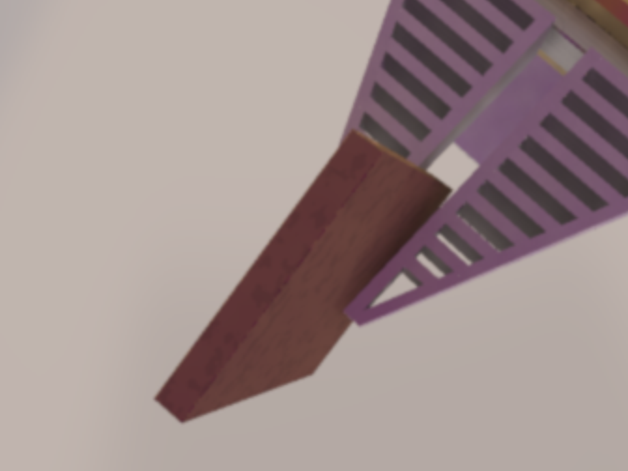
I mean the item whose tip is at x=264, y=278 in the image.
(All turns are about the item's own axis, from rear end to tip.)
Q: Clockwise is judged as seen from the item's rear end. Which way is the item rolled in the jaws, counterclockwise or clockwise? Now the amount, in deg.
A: 6 degrees clockwise
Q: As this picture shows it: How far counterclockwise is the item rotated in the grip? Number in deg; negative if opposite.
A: 6
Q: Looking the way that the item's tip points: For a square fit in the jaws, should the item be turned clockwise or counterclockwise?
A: counterclockwise
